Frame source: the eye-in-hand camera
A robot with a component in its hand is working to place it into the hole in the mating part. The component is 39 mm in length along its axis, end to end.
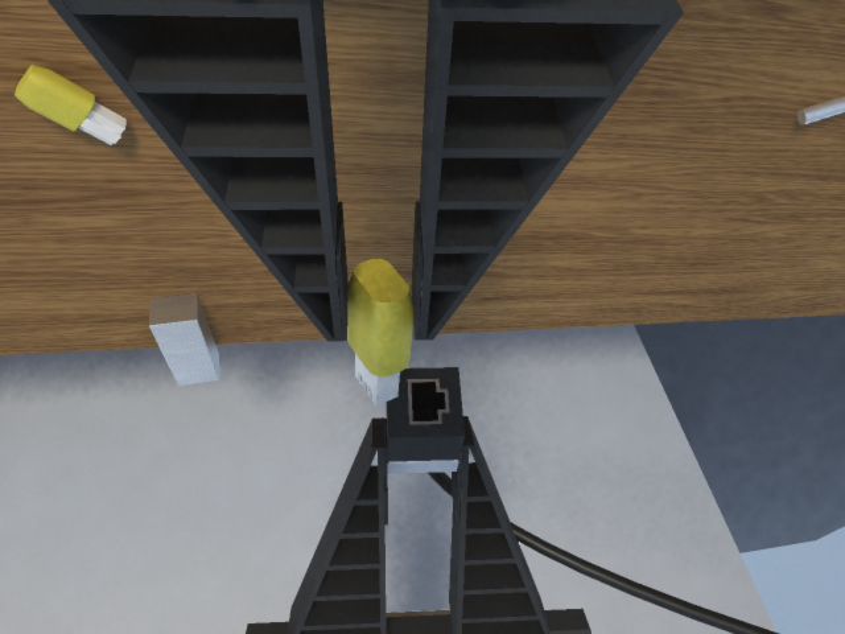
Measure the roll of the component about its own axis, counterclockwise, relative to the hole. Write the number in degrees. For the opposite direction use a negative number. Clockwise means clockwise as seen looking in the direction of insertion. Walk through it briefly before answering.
Across its tip, its midline runs from (361, 392) to (390, 380)
Matched to the hole, that would run from (359, 386) to (392, 386)
So it's rolled about 29° counterclockwise
Answer: +29
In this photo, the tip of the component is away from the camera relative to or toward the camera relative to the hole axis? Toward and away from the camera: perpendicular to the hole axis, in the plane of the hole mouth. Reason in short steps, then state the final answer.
Tip at (376, 386), hole at (424, 401)
Gap along the axis ≈ 2.4 mm
Pushed straight in, it lands at (376, 390)
Its miss has a component of 8.9 px away from the camera
Scale that way ≈ 3.29 px/mm
Offset = 8.9 / 3.29 = 2.7 mm
Answer: away
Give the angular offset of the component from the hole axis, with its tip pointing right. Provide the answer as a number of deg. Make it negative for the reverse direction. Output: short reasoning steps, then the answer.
Tip at (376, 386)
30 mm back along its center line: (379, 308)
If it were straight, that would be at (374, 323)
The difference has a component of 4.4 px right
At about 4.31 px/mm, that's 4.4 / 4.31 = 1.0 mm
Its rear end leans asin(1.0 / 30) = 2° that way, so its tip points left
Answer: -2
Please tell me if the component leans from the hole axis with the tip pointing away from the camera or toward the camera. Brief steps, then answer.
If it were straight, the component would be seen about 29° from end-on
It's seen about 38° from end-on
Its rear end leans 38 - 29 = 9° away from the camera, so its tip points toward the camera
Answer: toward
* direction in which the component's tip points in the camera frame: [-0.08, 0.68, 0.73]
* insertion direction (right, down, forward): [-0.05, 0.56, 0.82]
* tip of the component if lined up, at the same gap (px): (424, 397)
